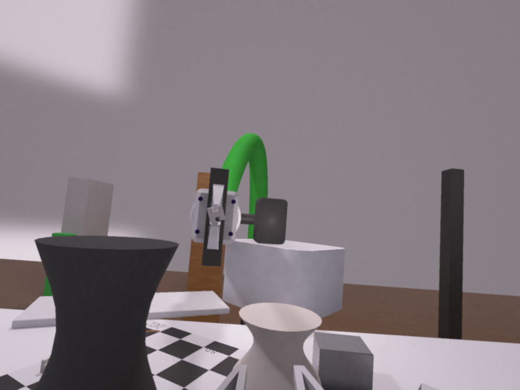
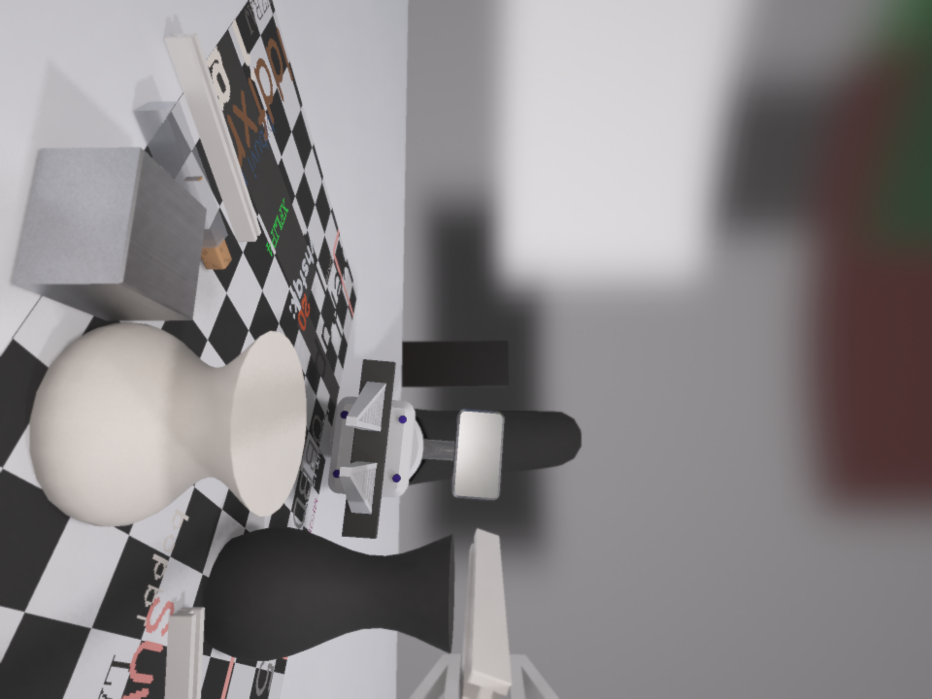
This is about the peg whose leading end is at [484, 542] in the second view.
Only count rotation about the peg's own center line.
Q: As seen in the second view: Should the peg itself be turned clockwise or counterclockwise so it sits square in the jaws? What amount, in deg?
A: 18.9° counterclockwise

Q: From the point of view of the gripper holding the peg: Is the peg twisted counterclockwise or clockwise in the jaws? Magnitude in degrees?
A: 18.9° clockwise

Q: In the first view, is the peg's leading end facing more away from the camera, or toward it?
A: toward

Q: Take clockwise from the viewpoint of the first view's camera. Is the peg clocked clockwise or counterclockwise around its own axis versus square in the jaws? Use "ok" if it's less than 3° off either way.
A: counterclockwise
